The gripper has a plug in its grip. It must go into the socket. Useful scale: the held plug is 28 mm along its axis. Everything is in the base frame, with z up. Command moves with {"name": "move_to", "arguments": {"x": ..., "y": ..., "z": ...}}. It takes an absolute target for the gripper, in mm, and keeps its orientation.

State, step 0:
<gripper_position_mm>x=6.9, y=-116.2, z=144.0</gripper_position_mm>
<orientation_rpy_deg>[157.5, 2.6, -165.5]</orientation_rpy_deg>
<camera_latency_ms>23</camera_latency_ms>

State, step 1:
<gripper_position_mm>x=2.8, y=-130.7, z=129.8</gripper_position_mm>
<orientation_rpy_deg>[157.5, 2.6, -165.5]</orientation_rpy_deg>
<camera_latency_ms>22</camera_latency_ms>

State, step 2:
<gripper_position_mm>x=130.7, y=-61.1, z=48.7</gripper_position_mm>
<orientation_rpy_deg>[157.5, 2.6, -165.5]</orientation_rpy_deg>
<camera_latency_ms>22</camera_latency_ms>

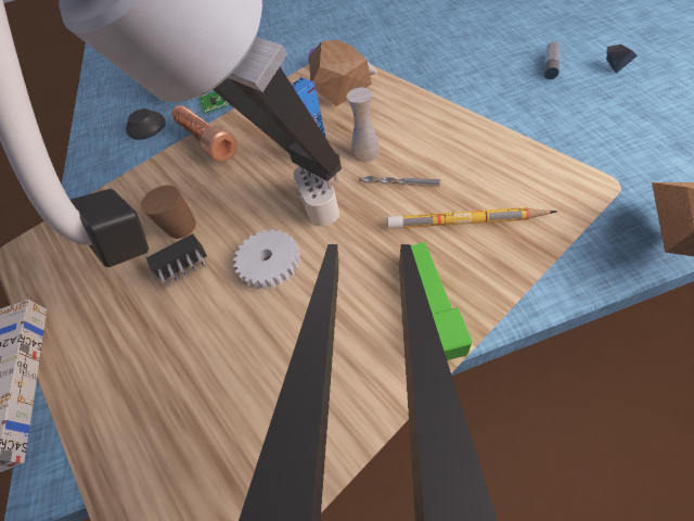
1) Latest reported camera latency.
22 ms
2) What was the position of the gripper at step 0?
x=6.9, y=-116.2, z=144.0
